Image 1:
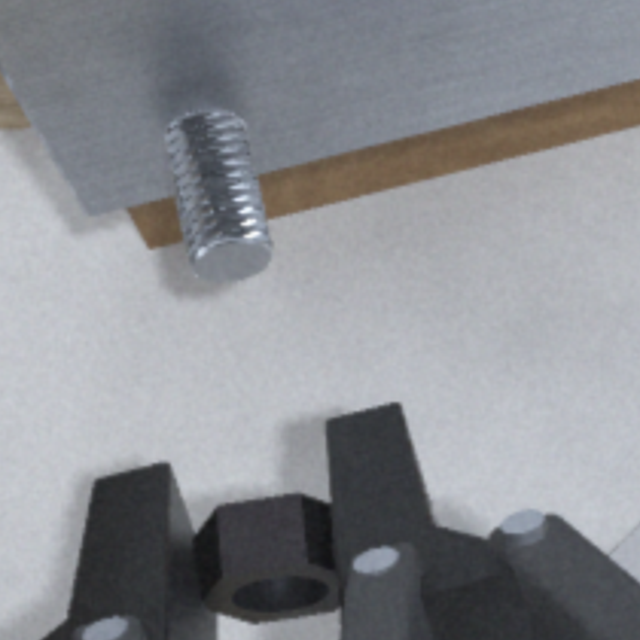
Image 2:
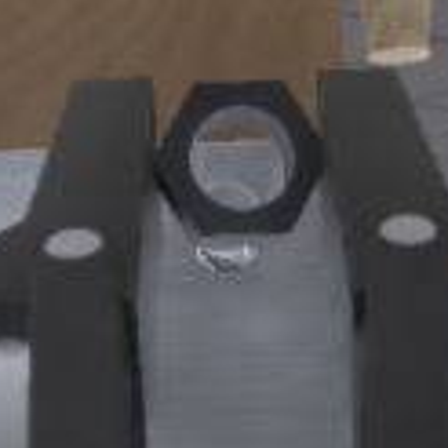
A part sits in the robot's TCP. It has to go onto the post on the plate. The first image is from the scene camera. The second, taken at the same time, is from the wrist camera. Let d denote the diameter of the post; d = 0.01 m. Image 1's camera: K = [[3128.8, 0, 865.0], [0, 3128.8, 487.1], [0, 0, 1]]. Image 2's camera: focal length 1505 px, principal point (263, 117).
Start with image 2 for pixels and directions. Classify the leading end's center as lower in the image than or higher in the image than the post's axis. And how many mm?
0.1 mm higher

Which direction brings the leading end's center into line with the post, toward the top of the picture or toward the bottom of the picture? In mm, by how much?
0.1 mm down

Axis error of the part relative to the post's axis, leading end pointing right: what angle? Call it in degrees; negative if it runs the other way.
-6.2

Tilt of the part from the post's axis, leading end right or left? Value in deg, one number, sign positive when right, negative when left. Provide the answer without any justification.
-6.2

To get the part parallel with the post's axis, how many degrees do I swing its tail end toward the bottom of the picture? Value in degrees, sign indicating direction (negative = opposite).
0.9

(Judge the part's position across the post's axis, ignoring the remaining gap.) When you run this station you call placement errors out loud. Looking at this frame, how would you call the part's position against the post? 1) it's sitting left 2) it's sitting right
2

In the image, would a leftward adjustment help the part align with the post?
Yes
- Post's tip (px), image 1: (232, 263)
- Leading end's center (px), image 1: (273, 523)
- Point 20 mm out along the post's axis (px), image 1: (265, 416)
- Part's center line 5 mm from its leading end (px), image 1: (277, 565)
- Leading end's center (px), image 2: (234, 173)
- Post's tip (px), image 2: (225, 218)
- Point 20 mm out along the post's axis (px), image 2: (222, 193)
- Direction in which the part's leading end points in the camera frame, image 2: [-0.12, 0.23, 0.97]
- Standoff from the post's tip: 33.0 mm
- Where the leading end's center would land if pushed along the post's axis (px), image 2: (236, 218)
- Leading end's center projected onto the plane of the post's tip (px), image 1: (219, 266)

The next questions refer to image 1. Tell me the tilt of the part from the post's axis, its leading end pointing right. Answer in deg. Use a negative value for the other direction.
6.1

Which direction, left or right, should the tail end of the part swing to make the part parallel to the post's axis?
Right
